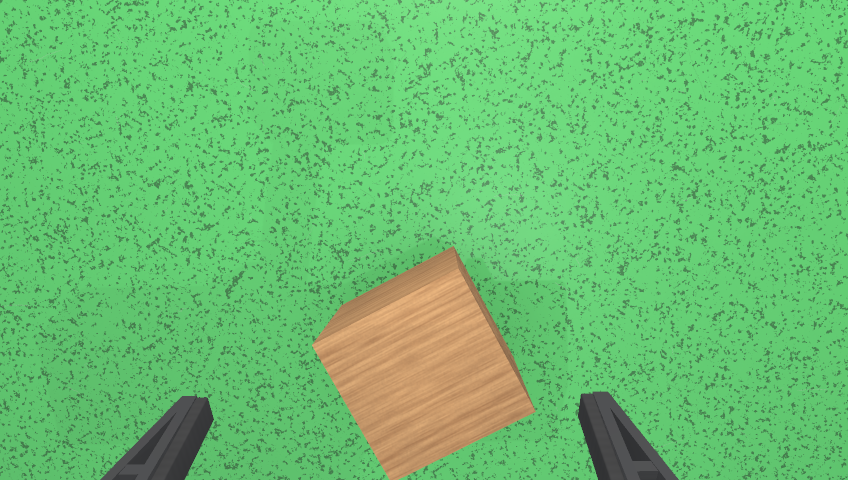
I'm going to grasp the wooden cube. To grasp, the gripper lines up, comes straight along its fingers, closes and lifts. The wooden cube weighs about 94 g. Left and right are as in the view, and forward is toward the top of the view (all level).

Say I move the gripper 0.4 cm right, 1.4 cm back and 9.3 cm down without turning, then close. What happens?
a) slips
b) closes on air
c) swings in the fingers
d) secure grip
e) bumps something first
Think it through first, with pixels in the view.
Open fingertips: (328, 337) and (524, 334)
Their height above the table: 2.6 cm
Way in: clear.
The fingers overlap it by 3.1 cm from their tips.
Width at the pads: 6.6 cm
Once gripped, the pads press on it about 20° from head-on.
Weight: about 94 g
Center of mass: (425, 351)
The pads can hold that.
Answer: d
